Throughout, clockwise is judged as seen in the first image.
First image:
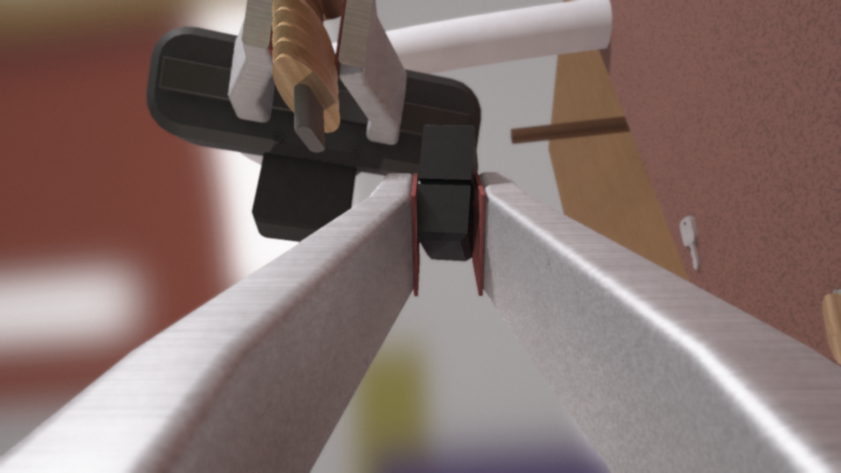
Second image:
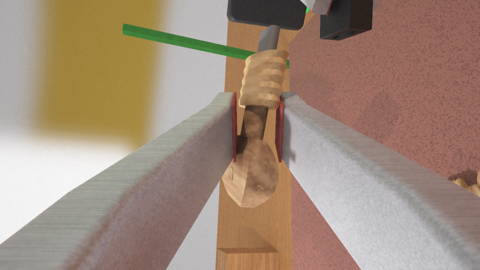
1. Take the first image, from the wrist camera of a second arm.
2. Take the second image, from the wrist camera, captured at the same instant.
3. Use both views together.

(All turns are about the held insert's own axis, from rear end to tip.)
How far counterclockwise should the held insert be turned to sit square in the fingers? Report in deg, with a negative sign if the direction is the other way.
-20
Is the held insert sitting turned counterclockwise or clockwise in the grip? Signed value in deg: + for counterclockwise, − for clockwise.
20
